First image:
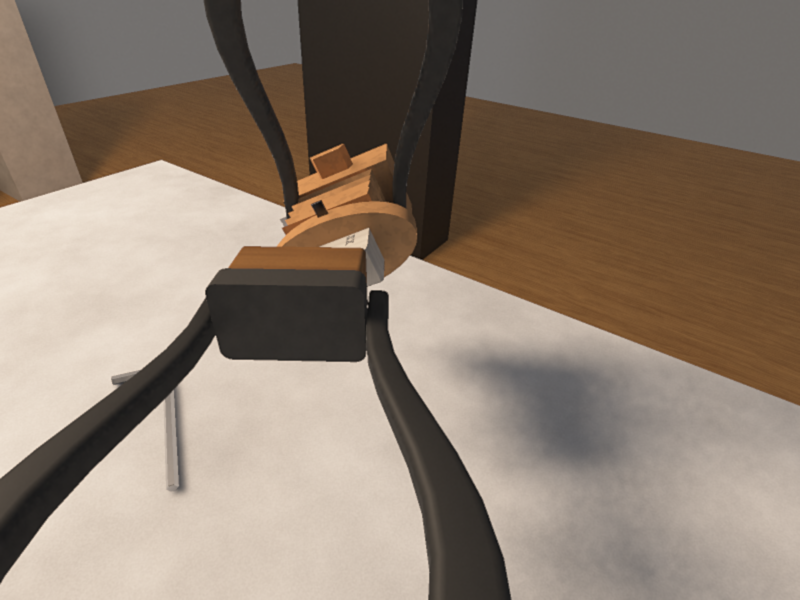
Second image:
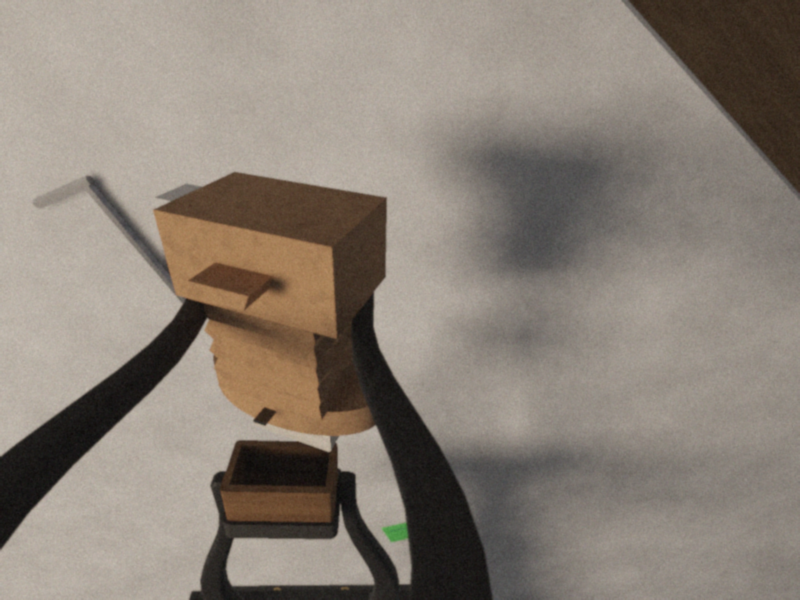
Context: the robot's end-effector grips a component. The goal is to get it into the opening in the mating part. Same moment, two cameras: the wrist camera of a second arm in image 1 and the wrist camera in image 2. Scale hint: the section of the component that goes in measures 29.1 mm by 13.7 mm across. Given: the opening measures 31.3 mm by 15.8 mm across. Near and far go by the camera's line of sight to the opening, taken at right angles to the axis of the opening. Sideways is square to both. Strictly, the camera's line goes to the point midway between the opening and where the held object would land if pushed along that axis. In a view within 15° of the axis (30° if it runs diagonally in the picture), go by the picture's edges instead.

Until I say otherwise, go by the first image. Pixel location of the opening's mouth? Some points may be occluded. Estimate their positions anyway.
[306, 278]
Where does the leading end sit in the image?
[334, 279]
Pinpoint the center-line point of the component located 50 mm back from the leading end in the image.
[347, 218]
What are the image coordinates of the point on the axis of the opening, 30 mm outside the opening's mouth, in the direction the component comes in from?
[322, 235]
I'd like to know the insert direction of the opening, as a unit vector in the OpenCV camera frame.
[-0.03, 0.54, -0.84]
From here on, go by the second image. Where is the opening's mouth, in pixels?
[282, 465]
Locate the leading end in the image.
[302, 424]
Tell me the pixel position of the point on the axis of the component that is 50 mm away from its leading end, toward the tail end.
[287, 302]
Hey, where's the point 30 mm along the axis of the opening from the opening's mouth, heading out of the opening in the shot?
[274, 401]
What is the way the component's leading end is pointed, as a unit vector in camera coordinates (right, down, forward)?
[-0.03, 0.83, 0.55]
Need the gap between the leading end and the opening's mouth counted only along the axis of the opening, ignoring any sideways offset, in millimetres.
12.0 mm
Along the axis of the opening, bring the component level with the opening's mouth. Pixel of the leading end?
[303, 448]
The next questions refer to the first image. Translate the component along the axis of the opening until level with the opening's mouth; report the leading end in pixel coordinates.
[329, 299]
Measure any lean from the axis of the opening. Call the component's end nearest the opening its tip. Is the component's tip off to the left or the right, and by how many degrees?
The right, 2°
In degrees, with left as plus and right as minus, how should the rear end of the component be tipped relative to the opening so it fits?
-2°
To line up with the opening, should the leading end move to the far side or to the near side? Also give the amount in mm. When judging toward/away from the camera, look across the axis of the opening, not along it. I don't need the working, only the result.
near side, 4.8 mm
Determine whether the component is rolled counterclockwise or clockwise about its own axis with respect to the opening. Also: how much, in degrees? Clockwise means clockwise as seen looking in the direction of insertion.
clockwise, 22°
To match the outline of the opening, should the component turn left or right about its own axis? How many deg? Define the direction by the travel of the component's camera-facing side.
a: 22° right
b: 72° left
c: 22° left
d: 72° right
a
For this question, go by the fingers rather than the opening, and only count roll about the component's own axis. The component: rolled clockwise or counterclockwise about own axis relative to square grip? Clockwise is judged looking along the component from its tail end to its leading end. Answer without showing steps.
clockwise
